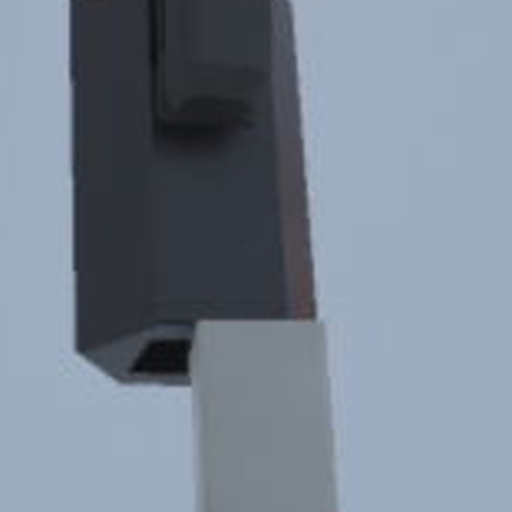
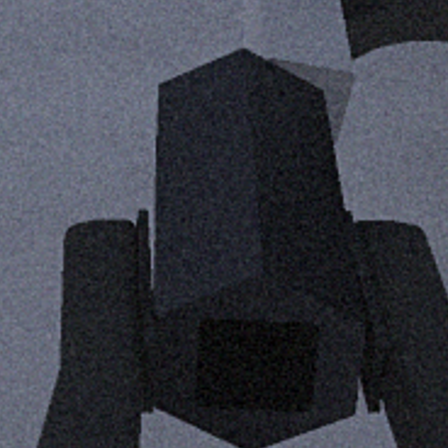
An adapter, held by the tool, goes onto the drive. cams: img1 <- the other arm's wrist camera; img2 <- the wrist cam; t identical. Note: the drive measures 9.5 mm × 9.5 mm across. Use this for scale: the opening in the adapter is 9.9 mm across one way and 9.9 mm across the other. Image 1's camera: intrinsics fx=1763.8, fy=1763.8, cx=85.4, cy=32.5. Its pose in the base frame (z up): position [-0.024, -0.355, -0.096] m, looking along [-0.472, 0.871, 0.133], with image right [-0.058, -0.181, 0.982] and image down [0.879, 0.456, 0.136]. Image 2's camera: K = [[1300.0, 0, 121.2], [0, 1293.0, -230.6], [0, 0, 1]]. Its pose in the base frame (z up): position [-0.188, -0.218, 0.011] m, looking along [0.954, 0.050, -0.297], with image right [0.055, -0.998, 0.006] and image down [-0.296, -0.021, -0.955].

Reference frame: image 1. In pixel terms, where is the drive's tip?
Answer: [255, 339]

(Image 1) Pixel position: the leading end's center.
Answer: [199, 358]

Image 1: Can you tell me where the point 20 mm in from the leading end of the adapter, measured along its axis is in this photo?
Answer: [187, 125]

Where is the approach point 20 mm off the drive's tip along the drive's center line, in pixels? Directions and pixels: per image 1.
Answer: [243, 101]

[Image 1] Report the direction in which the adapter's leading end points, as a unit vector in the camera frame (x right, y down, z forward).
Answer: [0.02, 0.90, -0.44]

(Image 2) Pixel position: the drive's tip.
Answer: [301, 102]

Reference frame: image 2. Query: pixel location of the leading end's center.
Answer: [238, 124]

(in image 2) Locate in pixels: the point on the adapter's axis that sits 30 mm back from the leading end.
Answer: [254, 346]

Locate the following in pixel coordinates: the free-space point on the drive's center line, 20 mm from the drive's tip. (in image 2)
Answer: [317, 233]

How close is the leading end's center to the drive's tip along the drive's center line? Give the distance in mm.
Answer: 0 mm

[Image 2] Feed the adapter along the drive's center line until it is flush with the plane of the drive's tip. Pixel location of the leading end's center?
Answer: [238, 122]

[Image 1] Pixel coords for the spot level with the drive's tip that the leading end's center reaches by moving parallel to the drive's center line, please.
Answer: [199, 363]

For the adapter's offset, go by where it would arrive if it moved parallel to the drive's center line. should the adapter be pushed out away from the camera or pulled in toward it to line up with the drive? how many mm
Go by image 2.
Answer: pulled in toward the camera, 2 mm

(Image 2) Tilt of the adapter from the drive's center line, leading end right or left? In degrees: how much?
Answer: left, 1 degree

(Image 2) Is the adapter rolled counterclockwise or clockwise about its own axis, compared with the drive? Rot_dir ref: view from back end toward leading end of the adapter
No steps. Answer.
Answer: counterclockwise

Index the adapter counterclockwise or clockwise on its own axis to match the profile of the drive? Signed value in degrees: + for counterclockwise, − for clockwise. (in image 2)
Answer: -9

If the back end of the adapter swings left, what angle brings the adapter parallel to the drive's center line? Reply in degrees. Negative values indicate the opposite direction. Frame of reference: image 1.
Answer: -1
